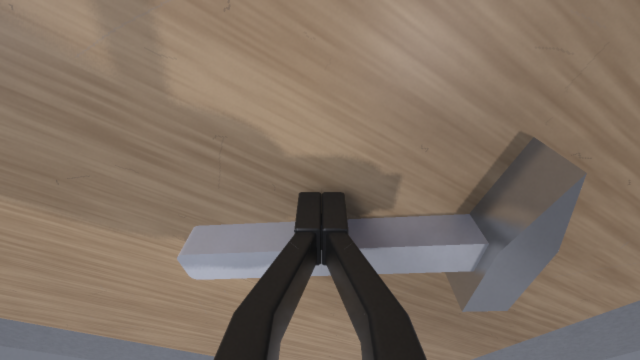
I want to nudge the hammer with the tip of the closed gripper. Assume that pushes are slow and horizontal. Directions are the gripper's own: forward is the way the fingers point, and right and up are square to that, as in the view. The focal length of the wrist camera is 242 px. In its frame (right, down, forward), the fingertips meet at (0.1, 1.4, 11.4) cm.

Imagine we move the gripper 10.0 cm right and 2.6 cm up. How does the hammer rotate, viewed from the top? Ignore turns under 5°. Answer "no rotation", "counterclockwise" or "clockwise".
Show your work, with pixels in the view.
The push goes from (321, 210) to (569, 167).
In the view, it goes mostly right.
The center of mass is at (481, 250). Projected to the push's height, it's at (475, 241).
The push's line passes above the center of mass.
Pushing right, above the center of mass, turns it clockwise.
Answer: clockwise
